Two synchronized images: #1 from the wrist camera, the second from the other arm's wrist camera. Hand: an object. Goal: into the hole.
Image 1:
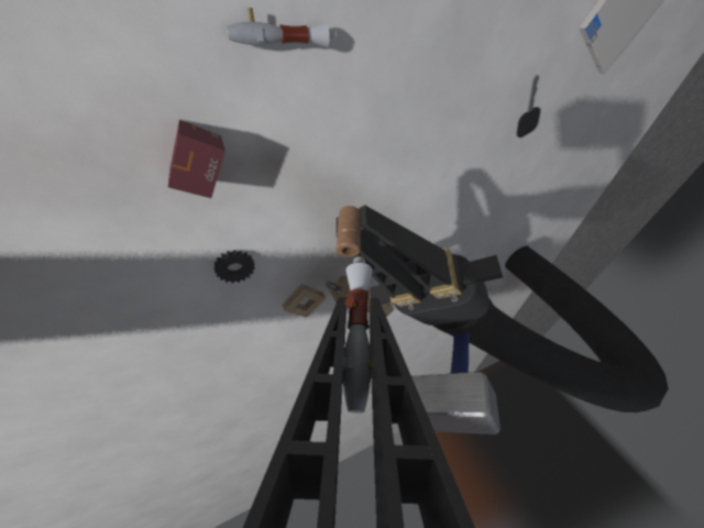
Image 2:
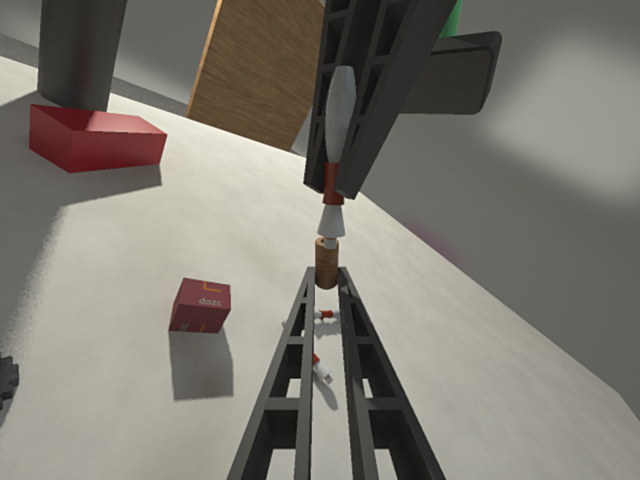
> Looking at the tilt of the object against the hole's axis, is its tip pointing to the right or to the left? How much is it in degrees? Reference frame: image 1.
0°
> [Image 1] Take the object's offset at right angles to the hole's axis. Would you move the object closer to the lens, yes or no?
Yes
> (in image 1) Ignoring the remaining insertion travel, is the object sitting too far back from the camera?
Yes.
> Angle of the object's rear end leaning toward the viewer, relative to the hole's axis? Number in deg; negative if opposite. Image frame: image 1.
6
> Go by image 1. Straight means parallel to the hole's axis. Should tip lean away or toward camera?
toward
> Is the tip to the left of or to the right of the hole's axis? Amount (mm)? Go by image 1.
5.4 mm right
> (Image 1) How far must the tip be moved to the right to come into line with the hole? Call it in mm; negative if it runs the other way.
-5.4
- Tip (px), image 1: (359, 259)
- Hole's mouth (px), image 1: (348, 250)
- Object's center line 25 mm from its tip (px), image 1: (358, 307)
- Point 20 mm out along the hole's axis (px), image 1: (346, 290)
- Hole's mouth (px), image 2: (327, 241)
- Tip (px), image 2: (329, 246)
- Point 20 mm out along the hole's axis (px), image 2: (327, 197)
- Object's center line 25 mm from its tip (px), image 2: (334, 187)
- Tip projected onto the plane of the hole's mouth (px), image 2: (329, 248)
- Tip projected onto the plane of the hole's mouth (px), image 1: (359, 258)
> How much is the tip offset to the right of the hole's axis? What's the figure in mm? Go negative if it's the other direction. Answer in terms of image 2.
1.3
